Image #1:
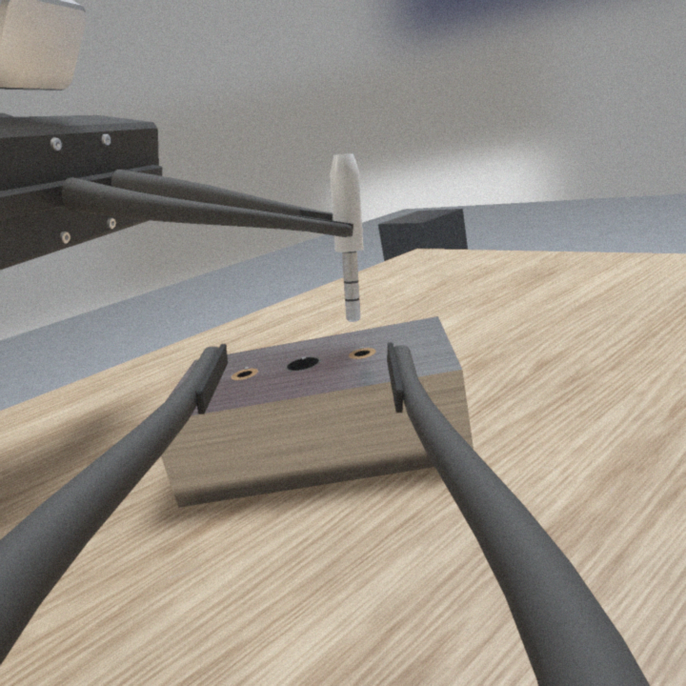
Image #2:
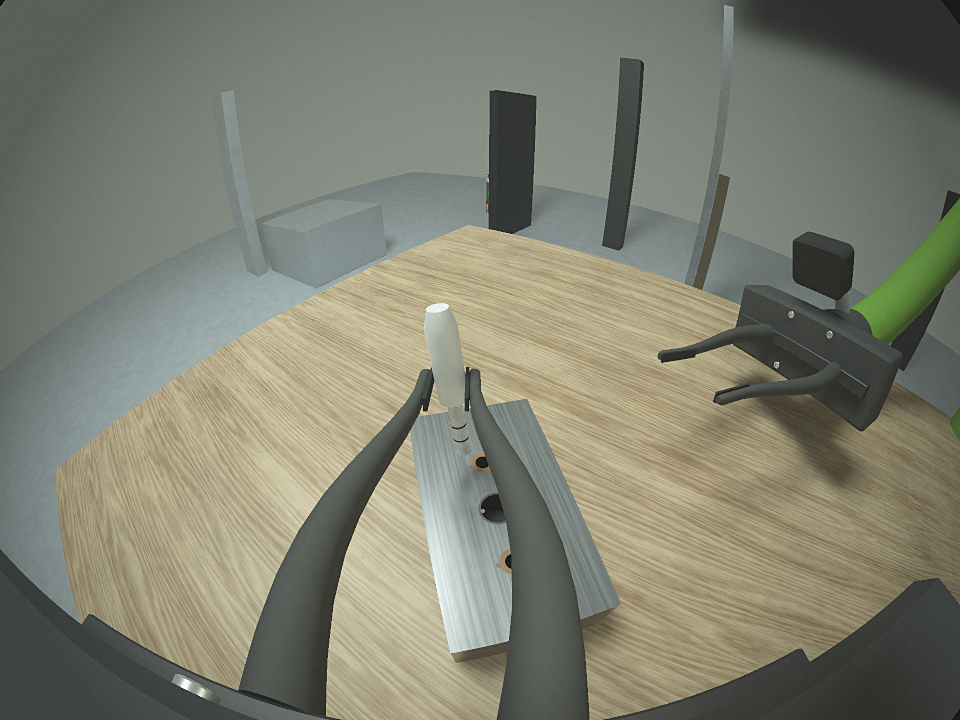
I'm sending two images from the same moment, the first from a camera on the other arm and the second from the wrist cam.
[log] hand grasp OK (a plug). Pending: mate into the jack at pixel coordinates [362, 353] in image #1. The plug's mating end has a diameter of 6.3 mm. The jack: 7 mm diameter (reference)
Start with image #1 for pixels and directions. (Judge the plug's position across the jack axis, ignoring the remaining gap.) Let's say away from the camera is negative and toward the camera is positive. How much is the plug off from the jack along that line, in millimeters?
-9.0 mm

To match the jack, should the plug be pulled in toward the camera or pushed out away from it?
Pulled in

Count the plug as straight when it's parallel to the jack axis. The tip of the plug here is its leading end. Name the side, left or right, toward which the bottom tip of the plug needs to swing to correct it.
right

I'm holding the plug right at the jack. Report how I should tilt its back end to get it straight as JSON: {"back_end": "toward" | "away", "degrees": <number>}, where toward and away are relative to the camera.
{"back_end": "toward", "degrees": 4}

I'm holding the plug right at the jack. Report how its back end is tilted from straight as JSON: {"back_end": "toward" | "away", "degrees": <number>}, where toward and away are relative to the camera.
{"back_end": "away", "degrees": 4}

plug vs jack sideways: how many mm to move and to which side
0.9 mm, right

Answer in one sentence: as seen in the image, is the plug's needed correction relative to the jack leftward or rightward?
Its needed correction is rightward.

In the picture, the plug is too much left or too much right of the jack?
Too much left
